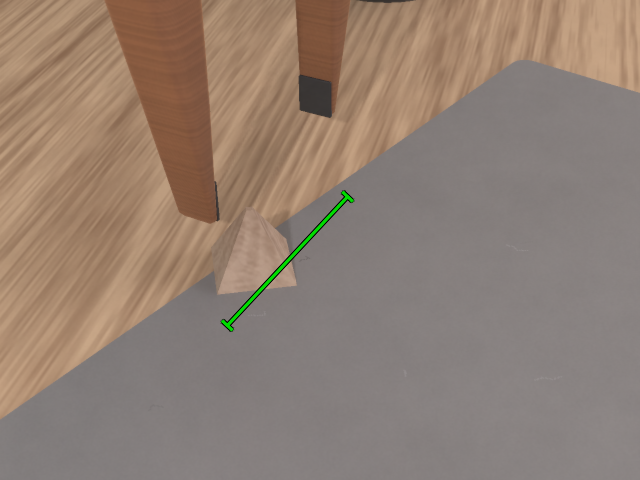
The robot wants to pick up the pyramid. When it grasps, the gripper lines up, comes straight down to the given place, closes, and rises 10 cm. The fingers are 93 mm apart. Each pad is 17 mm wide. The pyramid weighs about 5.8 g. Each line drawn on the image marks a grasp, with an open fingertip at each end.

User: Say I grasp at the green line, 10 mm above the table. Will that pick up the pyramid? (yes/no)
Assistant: no
